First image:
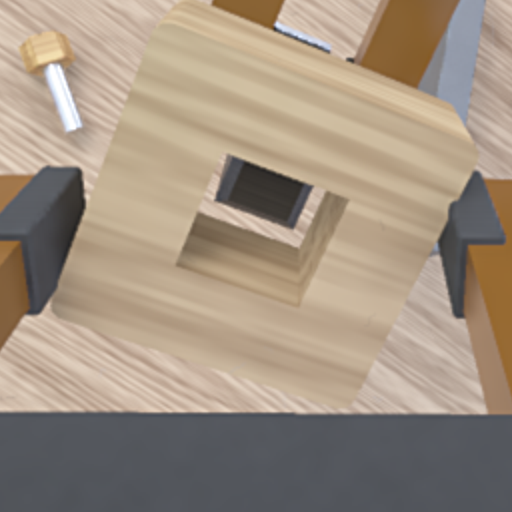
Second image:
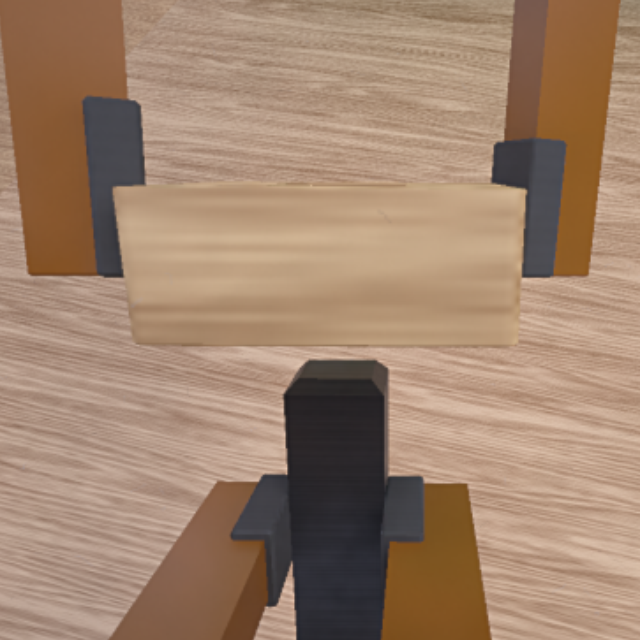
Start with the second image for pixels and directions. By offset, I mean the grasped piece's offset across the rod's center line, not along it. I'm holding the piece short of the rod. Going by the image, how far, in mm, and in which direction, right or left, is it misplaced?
1.1 mm, right

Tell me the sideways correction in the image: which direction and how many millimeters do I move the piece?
Left, 1.1 mm

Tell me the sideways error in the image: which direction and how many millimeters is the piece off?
Right, 1.1 mm

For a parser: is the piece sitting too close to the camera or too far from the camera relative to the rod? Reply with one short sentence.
It is too close to the camera.

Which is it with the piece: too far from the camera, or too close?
Too close to the camera, 5.1 mm.

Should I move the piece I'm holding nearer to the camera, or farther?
I should move it farther.
